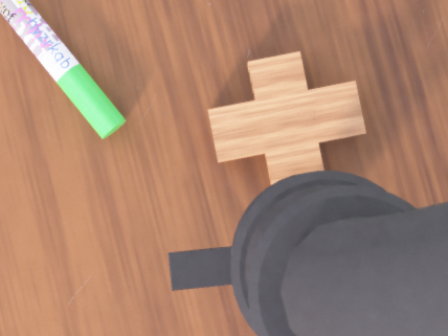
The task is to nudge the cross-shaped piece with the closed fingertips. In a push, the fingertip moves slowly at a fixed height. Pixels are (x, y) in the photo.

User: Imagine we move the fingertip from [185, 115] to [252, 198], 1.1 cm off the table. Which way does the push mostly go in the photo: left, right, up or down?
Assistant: down

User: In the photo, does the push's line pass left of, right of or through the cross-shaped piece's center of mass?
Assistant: Left of it

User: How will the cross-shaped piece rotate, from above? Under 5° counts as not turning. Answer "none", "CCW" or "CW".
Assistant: CCW
